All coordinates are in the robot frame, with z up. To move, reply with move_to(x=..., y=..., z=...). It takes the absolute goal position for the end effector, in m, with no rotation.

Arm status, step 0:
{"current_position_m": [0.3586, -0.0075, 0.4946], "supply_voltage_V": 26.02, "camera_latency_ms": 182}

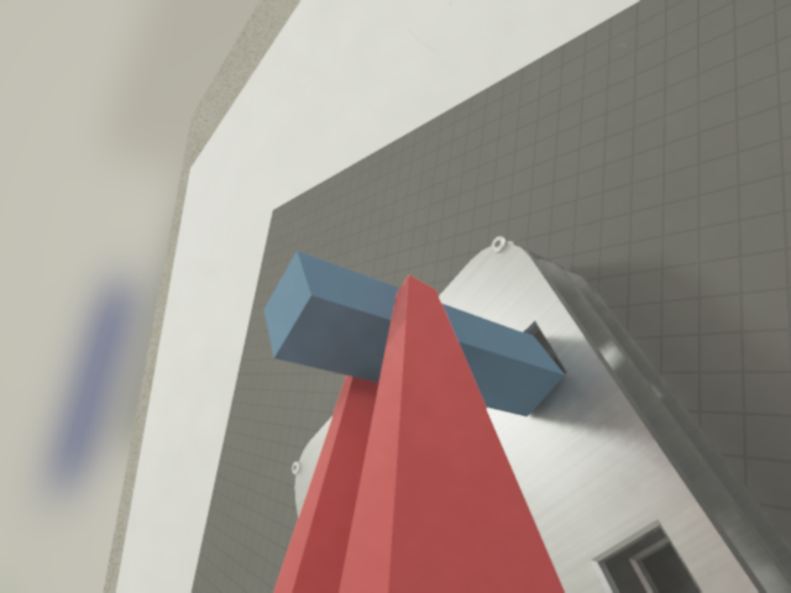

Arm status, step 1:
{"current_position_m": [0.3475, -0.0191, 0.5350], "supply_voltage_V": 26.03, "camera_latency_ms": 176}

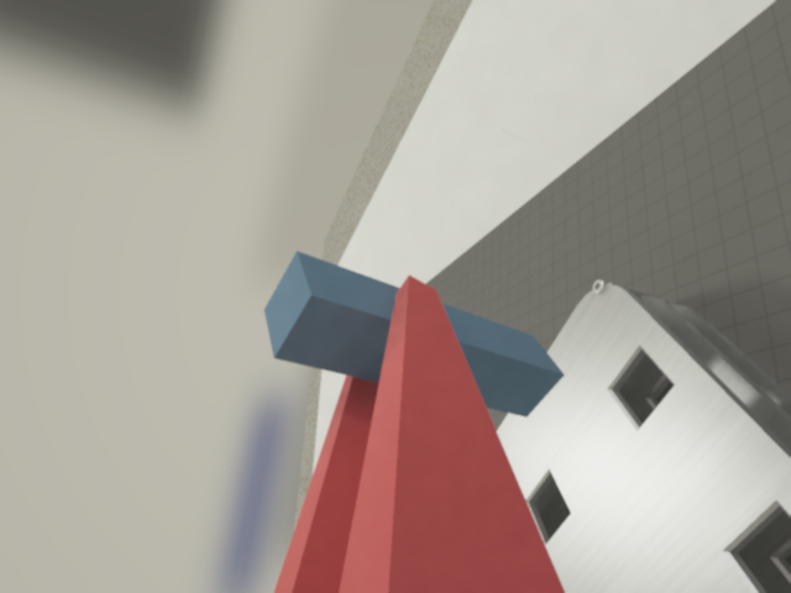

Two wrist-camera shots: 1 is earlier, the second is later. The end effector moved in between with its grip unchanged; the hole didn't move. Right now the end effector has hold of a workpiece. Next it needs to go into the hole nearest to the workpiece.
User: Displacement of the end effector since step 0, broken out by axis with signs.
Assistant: [-0.0111, -0.0116, 0.0404]

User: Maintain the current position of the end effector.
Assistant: move_to(x=0.3475, y=-0.0191, z=0.5350)
